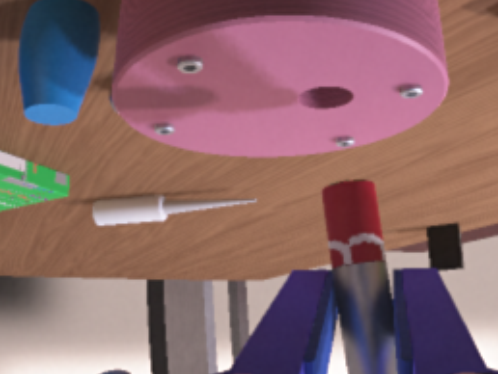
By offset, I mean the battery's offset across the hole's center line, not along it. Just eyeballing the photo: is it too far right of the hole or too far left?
It's too far right.

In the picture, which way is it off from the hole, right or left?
right

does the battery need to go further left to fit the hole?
yes

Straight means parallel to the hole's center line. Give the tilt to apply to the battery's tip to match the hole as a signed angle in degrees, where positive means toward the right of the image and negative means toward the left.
+4°
